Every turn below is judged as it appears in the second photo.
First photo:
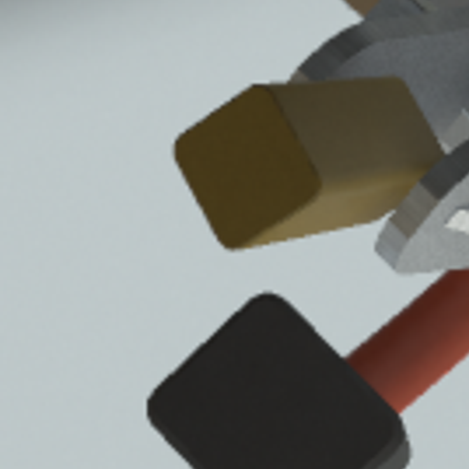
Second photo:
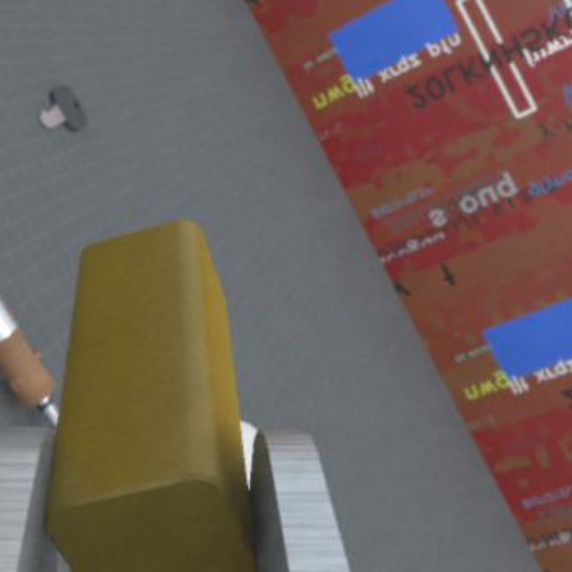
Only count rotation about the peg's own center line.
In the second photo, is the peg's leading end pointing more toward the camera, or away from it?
Away
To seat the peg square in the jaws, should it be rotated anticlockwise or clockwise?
Clockwise
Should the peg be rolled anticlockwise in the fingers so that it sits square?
No
